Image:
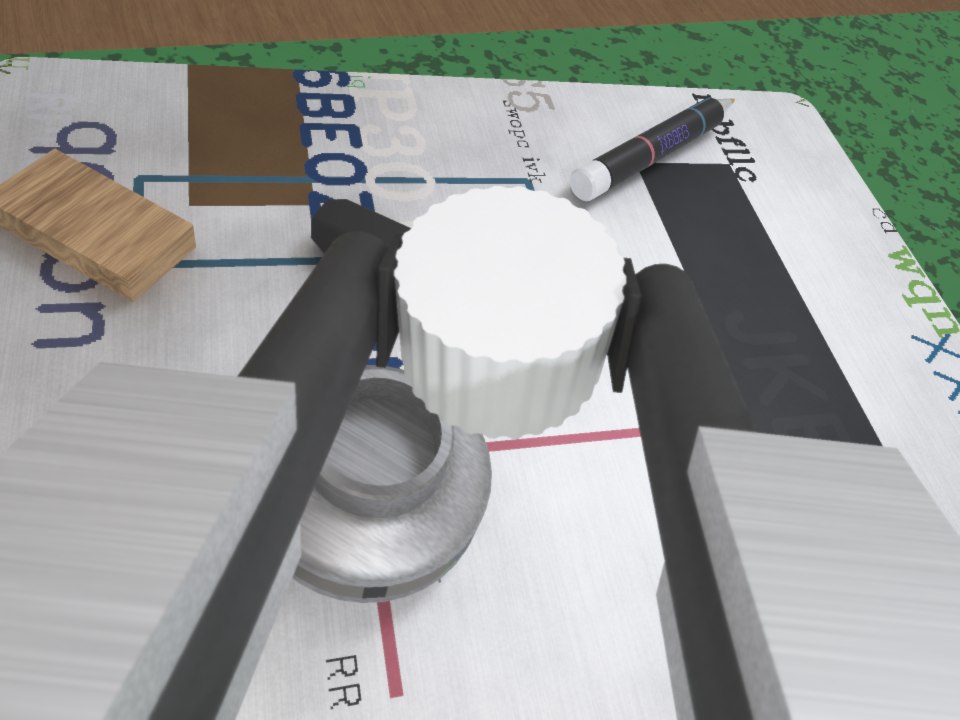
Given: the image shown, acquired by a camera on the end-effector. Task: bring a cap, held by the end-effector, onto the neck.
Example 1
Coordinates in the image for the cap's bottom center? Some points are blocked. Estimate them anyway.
x=502, y=350
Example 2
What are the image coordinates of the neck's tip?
x=380, y=429
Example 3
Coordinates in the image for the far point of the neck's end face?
x=398, y=372
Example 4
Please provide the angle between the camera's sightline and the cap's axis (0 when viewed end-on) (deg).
35 degrees
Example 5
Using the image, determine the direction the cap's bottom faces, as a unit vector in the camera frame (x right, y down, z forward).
[-0.05, 0.56, 0.83]
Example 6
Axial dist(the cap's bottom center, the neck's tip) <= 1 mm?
No
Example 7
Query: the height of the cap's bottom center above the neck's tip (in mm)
41.3 mm
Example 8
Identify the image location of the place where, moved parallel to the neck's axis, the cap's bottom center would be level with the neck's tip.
x=466, y=446
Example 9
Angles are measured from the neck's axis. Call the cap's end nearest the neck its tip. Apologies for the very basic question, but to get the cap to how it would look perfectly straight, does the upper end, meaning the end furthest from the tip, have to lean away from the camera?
Yes
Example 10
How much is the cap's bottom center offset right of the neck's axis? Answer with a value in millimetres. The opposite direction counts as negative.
+21.6
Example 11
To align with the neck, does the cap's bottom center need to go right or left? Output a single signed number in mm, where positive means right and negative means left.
-21.6
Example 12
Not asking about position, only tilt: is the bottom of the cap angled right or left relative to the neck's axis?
Right
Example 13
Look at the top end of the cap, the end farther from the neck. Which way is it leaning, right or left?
Left
